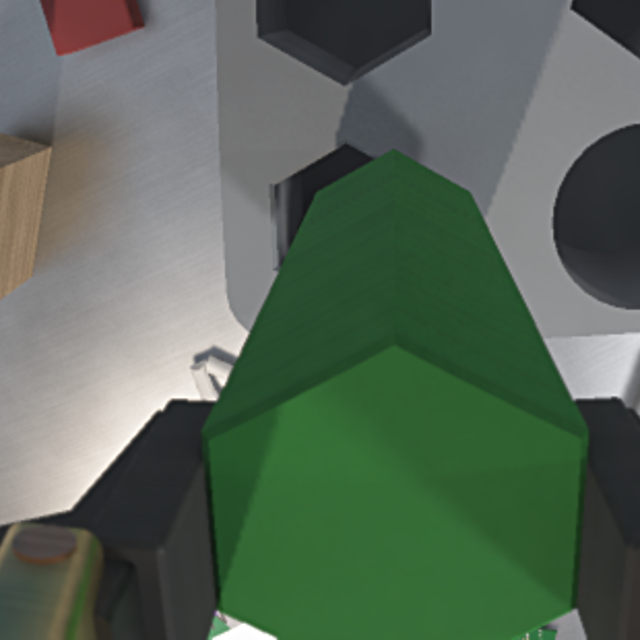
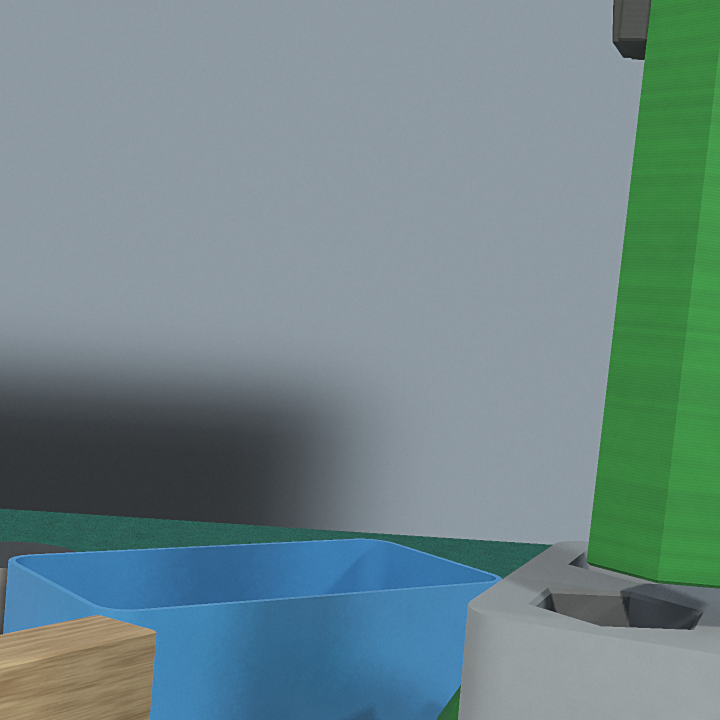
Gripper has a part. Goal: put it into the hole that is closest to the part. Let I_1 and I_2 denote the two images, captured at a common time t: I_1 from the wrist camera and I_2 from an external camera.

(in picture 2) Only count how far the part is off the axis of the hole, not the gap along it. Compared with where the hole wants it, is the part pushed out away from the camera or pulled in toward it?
Pulled in
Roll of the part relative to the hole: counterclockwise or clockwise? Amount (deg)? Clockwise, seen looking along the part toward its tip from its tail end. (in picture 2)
Clockwise, 1°
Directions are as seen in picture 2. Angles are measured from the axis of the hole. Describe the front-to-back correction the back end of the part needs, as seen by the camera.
Leaning toward the camera
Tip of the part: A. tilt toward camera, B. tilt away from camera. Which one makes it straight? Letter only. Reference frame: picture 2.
B
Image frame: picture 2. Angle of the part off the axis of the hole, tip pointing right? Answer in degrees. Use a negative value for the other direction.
-1
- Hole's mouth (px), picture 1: [348, 226]
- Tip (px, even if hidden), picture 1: [393, 234]
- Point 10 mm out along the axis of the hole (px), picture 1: [345, 238]
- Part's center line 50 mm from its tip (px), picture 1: [394, 300]
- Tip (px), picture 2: [669, 572]
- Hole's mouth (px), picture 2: [616, 607]
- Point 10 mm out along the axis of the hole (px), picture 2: [621, 561]
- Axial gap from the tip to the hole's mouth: 9.1 mm
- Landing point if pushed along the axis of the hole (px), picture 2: [665, 614]
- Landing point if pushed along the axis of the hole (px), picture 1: [394, 224]
